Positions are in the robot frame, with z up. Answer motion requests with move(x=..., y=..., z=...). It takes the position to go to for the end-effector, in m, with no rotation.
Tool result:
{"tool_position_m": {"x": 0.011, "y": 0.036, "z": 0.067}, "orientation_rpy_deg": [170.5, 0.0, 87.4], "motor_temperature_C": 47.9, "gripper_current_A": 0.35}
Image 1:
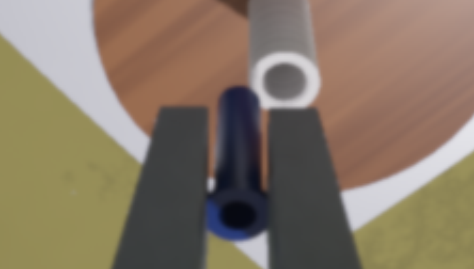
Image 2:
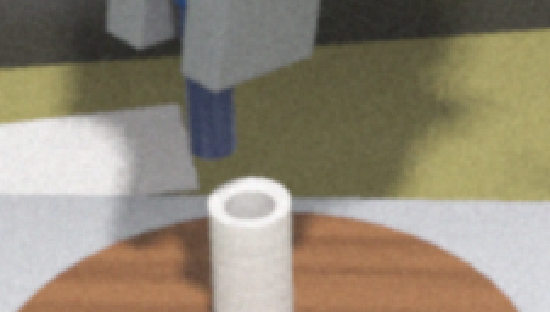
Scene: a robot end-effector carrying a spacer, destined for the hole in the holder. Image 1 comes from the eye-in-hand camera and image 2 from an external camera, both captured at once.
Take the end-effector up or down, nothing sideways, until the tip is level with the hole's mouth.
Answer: move(x=0.011, y=0.036, z=0.060)
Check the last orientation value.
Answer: [170.5, 0.0, 87.4]
